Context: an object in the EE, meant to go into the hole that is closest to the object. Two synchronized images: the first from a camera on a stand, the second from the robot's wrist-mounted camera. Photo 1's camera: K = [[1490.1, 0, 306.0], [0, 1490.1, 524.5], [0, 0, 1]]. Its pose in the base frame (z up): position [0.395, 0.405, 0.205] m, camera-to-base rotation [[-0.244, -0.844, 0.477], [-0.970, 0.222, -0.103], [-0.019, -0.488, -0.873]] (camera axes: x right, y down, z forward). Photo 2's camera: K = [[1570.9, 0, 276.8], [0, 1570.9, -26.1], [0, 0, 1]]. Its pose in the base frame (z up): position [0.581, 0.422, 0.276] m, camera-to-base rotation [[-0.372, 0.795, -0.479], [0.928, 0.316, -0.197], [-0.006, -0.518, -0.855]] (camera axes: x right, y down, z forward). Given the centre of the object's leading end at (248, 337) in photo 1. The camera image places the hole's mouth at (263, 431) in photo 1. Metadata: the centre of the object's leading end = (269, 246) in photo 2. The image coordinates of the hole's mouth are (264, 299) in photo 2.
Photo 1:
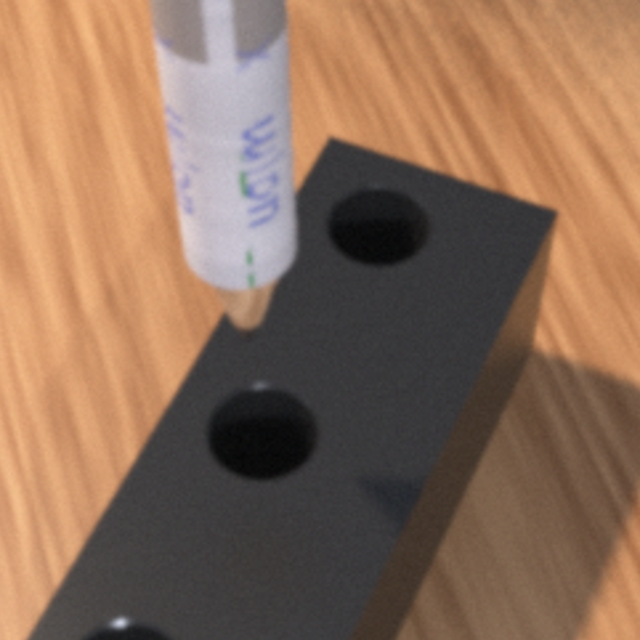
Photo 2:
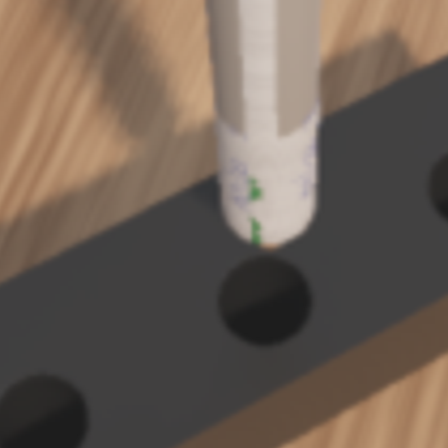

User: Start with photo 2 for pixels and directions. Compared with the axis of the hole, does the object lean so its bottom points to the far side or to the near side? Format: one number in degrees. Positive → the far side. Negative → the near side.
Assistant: 0
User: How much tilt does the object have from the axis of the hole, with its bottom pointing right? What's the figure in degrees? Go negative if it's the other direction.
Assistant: 0
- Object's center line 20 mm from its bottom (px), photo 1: (238, 228)
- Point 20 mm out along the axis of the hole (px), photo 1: (255, 343)
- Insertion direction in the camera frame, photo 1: [0.02, 0.49, 0.87]
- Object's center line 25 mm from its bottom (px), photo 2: (267, 177)
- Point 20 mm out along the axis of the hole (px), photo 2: (262, 253)
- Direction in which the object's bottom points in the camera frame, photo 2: [0.01, 0.52, 0.86]
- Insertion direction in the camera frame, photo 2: [0.01, 0.52, 0.86]
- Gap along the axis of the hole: 22 mm
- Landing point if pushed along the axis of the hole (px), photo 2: (270, 298)
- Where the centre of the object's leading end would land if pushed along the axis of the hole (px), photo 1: (257, 435)
